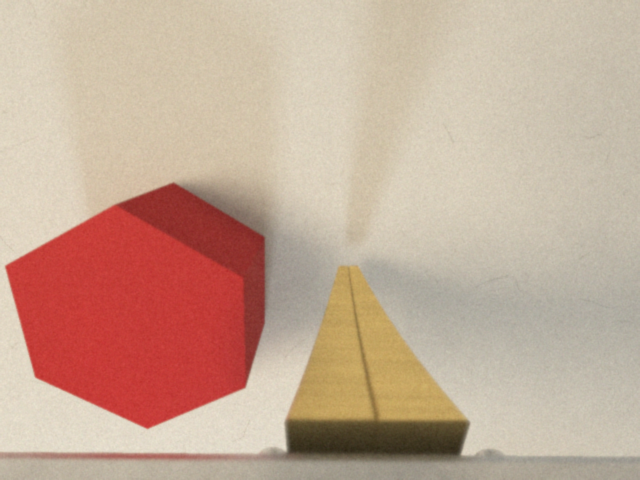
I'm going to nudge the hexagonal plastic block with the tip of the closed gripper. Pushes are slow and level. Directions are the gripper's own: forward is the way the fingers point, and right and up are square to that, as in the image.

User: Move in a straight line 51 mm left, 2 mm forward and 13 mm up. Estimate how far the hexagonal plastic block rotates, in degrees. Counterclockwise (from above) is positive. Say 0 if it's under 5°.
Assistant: 12
